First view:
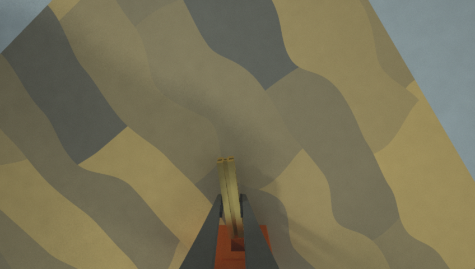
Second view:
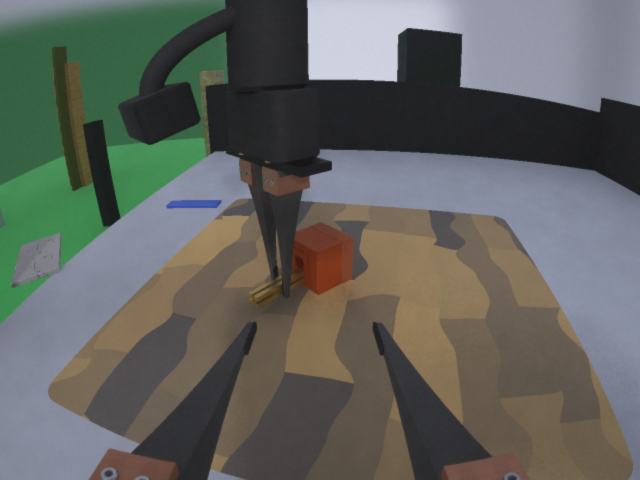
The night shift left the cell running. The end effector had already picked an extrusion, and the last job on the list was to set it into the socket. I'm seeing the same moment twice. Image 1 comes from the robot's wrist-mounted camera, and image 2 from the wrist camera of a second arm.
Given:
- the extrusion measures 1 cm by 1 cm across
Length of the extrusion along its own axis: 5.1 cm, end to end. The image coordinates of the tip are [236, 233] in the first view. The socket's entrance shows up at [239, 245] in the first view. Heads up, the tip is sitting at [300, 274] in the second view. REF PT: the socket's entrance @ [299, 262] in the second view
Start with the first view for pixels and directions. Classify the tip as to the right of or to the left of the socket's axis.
Left
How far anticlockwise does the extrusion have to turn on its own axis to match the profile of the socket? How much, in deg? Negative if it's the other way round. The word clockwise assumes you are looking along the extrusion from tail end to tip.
0.0
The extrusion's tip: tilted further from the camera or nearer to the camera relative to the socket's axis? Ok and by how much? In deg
Further, 0.4 degrees
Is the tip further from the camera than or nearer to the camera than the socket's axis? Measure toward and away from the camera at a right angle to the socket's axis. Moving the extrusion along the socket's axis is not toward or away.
Further
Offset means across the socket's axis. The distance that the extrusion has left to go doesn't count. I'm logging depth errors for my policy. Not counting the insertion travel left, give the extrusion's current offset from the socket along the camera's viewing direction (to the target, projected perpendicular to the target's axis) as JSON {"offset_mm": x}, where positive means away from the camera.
{"offset_mm": 10.3}
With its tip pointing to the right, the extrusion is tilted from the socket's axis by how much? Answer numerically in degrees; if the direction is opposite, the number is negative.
7.5
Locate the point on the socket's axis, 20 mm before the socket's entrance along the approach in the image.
[240, 215]
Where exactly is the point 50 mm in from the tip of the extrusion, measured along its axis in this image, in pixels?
[225, 161]
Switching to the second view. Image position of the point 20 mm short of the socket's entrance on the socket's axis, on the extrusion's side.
[279, 270]
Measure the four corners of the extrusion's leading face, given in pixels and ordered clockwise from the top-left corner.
[296, 266], [304, 271], [304, 281], [296, 276]
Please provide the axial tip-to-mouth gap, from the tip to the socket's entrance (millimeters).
0.8 mm
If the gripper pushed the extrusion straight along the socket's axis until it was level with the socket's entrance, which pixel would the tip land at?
[301, 273]
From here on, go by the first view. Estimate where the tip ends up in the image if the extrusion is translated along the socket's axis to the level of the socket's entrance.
[236, 234]
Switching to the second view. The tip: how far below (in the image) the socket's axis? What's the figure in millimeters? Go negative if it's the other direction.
9.5
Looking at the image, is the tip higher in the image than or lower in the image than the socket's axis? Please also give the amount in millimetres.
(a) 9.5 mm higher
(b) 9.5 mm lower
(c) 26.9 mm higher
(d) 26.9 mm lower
b
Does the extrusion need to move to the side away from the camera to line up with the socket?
No
